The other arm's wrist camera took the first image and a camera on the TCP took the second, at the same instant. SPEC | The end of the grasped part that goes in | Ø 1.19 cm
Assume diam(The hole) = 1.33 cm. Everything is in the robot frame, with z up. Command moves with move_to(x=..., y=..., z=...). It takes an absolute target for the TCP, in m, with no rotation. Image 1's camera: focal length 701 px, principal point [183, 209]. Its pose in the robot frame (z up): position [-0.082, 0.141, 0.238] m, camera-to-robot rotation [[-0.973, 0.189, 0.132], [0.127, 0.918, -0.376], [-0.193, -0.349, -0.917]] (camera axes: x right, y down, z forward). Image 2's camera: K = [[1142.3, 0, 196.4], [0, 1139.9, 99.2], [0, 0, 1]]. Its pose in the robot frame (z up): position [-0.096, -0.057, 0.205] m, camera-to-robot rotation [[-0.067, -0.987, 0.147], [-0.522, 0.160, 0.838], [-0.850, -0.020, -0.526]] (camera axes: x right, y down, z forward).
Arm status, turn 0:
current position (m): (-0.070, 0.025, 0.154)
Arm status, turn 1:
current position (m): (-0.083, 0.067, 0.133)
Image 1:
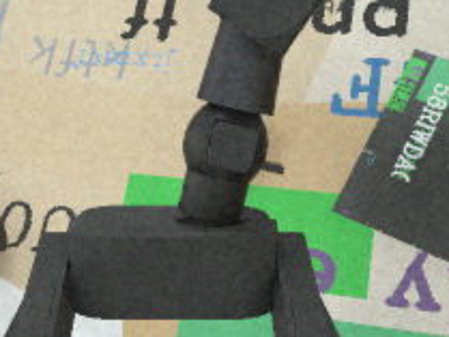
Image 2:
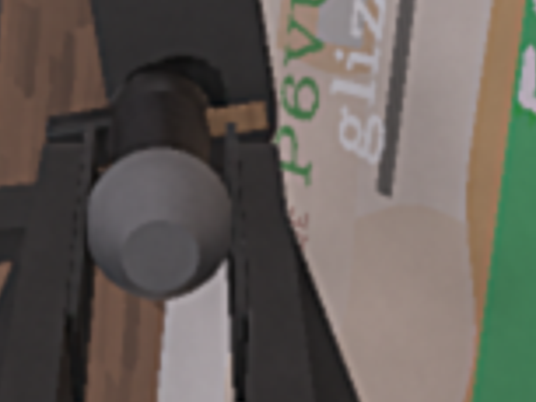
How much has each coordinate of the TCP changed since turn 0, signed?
(-0.013, 0.042, -0.021)
